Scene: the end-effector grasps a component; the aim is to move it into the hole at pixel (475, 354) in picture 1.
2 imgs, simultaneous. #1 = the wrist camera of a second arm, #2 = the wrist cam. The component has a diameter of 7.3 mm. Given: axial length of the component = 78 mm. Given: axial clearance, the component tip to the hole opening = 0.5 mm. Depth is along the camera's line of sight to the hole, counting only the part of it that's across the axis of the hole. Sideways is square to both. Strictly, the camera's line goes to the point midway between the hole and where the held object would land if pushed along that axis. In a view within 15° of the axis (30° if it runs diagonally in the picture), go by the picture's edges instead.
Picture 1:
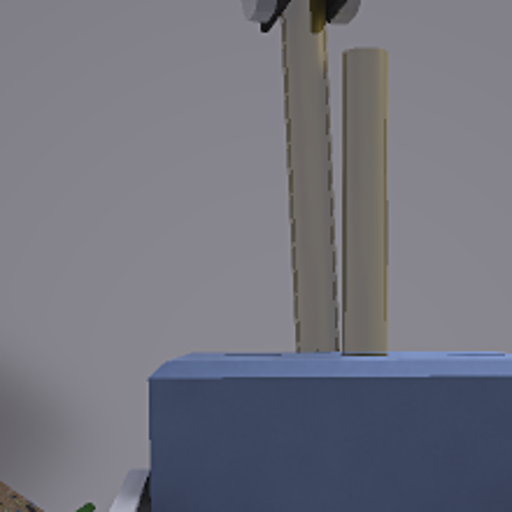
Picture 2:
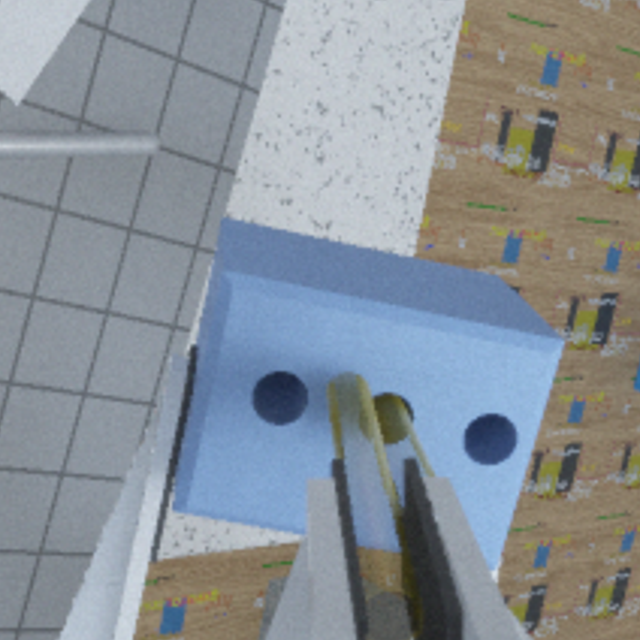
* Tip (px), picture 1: [318, 351]
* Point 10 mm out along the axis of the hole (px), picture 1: [476, 292]
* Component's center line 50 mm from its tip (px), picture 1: [304, 40]
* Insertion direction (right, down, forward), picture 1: [0.00, 1.00, 0.10]
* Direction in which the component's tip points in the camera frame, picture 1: [0.05, 0.99, 0.11]
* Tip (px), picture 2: [348, 392]
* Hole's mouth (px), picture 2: [490, 439]
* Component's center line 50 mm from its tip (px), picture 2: [370, 513]
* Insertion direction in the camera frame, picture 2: [-0.06, -0.31, 0.95]
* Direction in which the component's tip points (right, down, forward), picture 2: [-0.02, -0.31, 0.95]
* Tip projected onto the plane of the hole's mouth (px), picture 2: [347, 391]
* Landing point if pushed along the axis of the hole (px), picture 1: [318, 354]
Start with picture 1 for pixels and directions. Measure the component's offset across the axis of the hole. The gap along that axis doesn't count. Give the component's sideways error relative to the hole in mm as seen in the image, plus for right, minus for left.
-25.9 mm
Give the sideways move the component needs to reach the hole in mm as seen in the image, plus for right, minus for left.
+25.9 mm
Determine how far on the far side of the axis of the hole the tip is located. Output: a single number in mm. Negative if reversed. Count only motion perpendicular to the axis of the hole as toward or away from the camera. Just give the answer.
0.3
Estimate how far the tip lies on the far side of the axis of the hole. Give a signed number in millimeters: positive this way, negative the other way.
0.3
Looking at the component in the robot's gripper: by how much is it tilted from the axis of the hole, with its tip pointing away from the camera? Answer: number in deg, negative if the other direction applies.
1
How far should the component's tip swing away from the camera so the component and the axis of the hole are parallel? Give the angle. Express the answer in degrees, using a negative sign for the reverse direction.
-1
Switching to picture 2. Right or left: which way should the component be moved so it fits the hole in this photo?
right
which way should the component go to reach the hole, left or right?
right
